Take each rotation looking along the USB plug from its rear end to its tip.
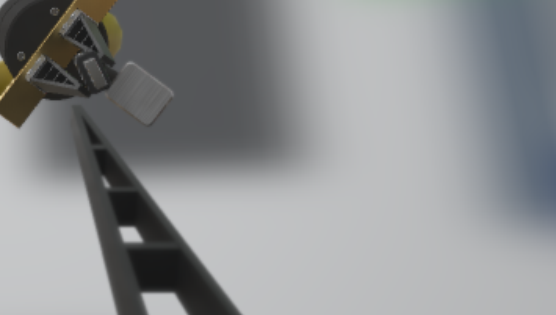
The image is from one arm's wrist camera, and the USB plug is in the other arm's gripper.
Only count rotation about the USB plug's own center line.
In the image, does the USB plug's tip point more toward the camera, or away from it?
toward
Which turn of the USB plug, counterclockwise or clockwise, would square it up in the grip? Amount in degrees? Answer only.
clockwise, 28 degrees
